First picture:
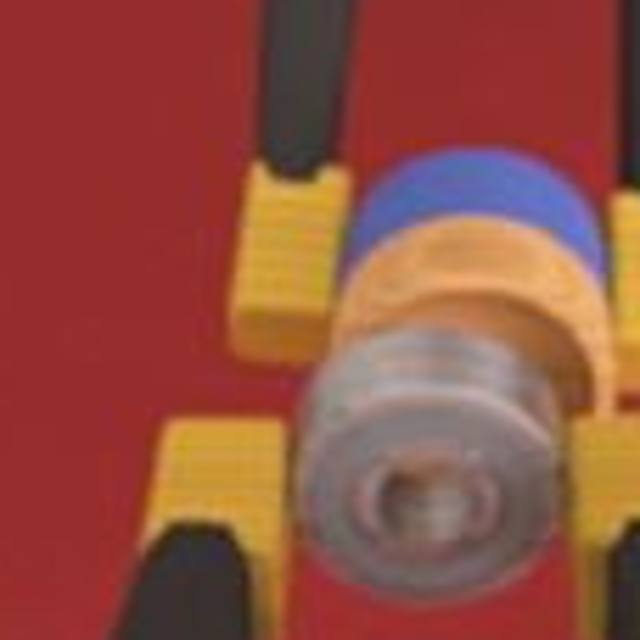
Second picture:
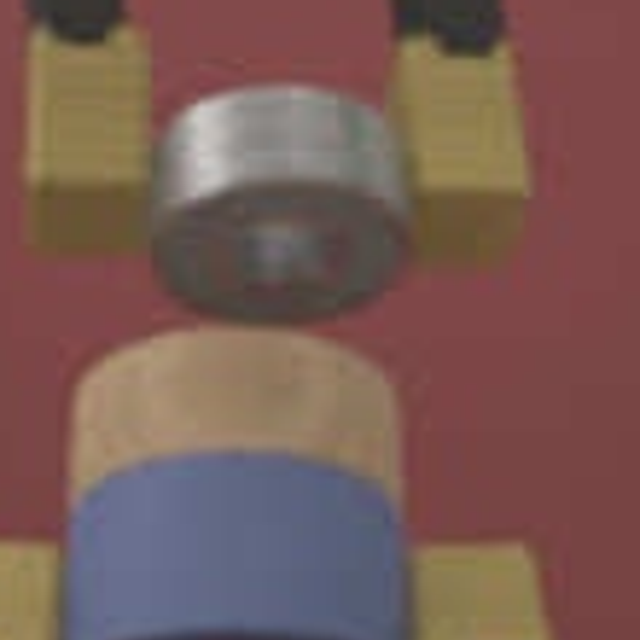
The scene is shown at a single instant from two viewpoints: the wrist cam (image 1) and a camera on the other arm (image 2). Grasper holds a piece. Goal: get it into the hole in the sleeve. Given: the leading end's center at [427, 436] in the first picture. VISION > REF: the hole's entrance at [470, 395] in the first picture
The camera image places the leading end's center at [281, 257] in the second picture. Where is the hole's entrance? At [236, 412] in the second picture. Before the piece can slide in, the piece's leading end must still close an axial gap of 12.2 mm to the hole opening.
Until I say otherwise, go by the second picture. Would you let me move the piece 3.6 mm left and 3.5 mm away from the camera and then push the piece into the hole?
No. Swing the piece's back end 2 deg right, pivoting on its leading end. Then make that move, and push it straight in.
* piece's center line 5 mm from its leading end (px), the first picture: [427, 472]
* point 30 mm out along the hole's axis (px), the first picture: [463, 611]
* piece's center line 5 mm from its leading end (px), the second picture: [278, 206]
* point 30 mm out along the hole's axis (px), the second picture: [237, 108]
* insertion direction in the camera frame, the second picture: [0.01, 0.70, -0.72]
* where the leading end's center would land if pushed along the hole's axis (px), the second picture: [283, 389]
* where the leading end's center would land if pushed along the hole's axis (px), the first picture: [432, 357]
